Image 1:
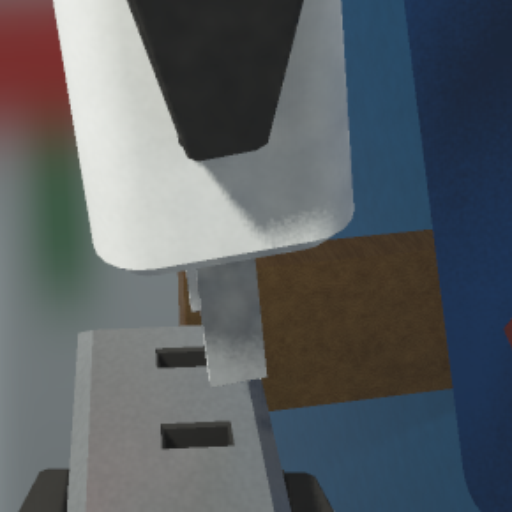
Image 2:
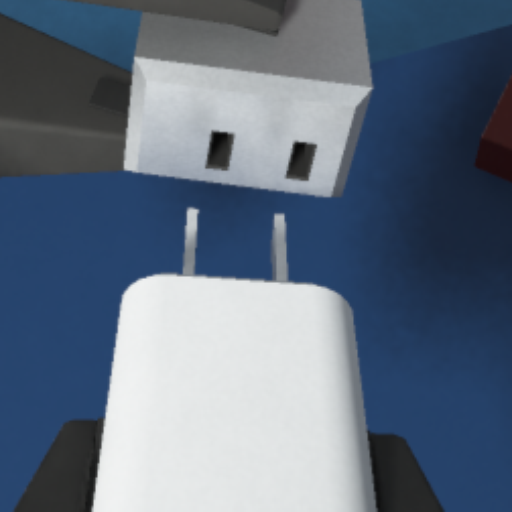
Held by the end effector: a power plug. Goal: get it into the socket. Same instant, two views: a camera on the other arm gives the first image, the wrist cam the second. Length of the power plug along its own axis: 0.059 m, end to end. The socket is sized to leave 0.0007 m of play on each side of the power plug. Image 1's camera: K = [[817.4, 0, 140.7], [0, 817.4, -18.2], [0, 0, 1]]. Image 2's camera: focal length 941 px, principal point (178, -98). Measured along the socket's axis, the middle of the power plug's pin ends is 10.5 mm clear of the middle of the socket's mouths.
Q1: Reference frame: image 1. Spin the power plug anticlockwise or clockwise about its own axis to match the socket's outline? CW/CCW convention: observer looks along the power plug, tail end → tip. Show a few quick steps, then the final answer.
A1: Across its tip, its midline runs from (200, 345) to (252, 335)
Matched to the socket, that would run from (199, 344) to (252, 337)
So it's rolled about 4° anticlockwise
Final answer: clockwise
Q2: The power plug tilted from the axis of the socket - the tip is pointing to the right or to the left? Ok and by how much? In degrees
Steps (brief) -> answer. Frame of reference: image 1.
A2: Tip at (226, 340)
20 mm back along its center line: (208, 191)
If it were straight, that would be at (226, 191)
The difference has a component of 17.8 px to the left
At about 9.01 px/mm, that's 17.8 / 9.01 = 2.0 mm
Its tail end leans asin(2.0 / 20) = 6° that way, so its tip points to the right
Final answer: 6° right
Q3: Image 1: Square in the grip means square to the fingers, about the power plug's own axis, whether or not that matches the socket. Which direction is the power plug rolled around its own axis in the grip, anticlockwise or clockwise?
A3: clockwise
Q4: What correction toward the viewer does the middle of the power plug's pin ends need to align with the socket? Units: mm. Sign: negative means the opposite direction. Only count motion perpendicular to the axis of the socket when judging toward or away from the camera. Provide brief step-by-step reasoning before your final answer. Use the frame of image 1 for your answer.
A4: Image 1: tip at (226, 340), socket at (192, 393)
Image 2: tip at (234, 225), socket at (260, 156)
Let g be the gap along the axis, d the offset away from image 1's camera, and s the offset to the right in image 1
s ≈ 4.2 mm
In image 1 it looks 5.7 mm out along the axis: 0.73 g + 0.69 d - 0.02 s = 5.7
In image 2 it looks -3.7 mm across the axis (right is positive): 0.97 d - 0.24 s = -3.7
Solving: g = 10.5 mm, d = -2.8 mm
Final answer: -2.8
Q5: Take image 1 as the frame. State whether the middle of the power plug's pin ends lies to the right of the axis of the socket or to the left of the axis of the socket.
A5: right
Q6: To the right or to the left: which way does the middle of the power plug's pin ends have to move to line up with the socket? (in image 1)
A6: left
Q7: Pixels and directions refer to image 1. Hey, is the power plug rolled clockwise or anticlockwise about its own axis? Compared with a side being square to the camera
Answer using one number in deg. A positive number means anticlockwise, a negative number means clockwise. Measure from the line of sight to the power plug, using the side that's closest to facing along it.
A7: 7
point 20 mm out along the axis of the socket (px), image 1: (190, 256)
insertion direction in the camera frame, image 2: [0.08, -0.54, 0.84]
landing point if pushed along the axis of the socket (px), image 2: (236, 170)
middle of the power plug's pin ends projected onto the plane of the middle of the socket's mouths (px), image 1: (226, 412)
